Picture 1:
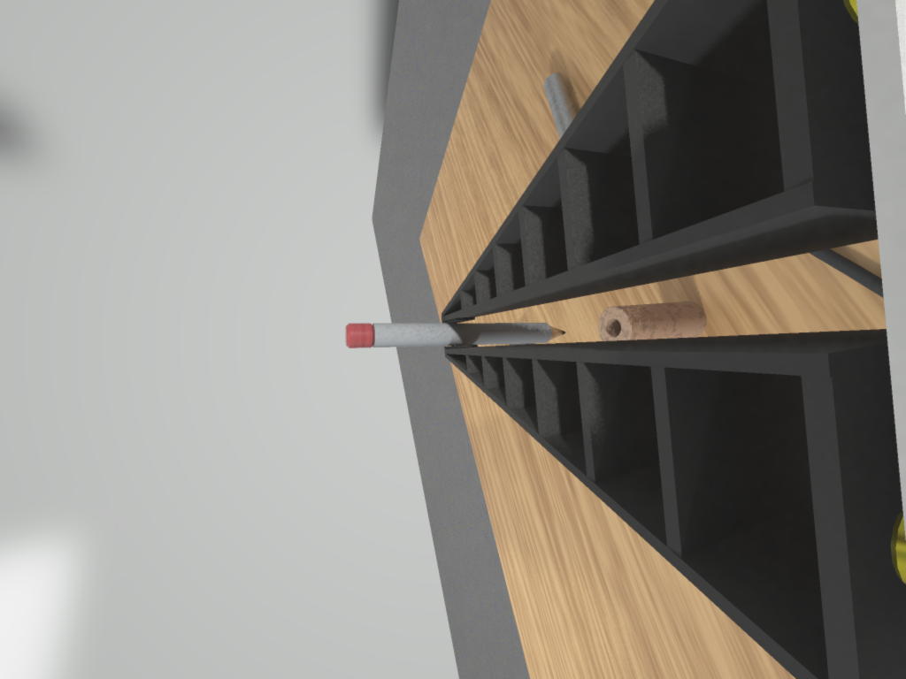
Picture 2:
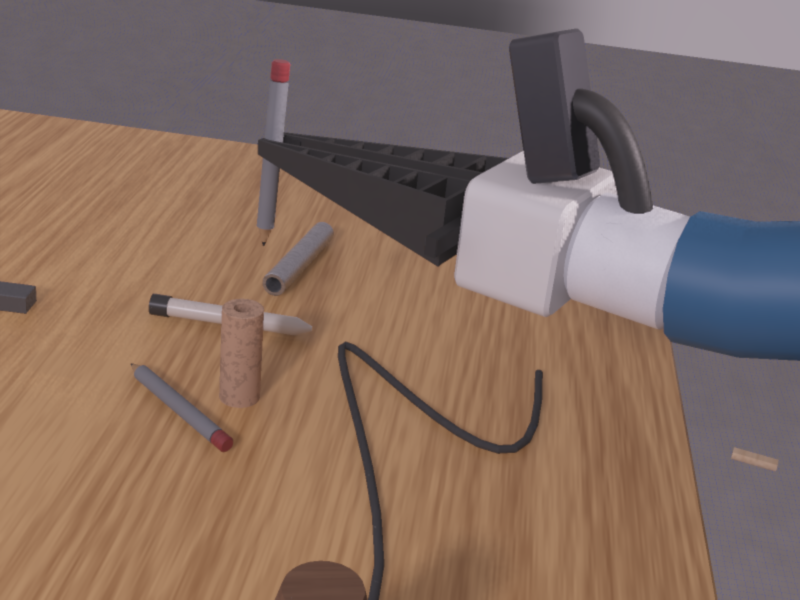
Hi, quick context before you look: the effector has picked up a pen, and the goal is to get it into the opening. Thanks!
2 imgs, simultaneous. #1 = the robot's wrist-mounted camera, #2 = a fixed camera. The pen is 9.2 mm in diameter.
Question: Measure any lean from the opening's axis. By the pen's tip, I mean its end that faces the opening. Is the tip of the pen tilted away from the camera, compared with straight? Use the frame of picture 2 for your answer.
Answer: No

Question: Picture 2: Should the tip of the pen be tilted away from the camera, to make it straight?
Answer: Yes

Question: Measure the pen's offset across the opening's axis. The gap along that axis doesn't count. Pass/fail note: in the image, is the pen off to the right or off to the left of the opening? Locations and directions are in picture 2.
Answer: Off to the right

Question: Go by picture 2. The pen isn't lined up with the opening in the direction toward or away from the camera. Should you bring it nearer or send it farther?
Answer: Farther

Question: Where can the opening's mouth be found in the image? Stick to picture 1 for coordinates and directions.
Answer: x=613, y=327

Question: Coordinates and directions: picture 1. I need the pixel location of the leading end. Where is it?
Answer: x=565, y=332

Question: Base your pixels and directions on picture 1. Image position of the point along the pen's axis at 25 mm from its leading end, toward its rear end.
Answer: x=518, y=333

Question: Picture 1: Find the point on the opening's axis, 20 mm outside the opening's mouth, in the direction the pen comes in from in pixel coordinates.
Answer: x=583, y=330

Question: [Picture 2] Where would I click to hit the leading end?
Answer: x=263, y=245

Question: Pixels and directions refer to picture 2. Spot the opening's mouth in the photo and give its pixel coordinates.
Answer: x=243, y=308

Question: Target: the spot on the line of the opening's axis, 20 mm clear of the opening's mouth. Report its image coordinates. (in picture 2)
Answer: x=244, y=275

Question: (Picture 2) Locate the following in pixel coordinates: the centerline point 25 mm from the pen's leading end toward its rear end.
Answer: x=267, y=201

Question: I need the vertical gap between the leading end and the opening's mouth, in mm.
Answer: 41.3 mm

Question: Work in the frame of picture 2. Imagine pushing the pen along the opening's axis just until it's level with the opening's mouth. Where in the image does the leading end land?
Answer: x=260, y=315

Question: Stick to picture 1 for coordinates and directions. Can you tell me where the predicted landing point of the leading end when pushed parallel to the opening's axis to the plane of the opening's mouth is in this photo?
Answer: x=631, y=326
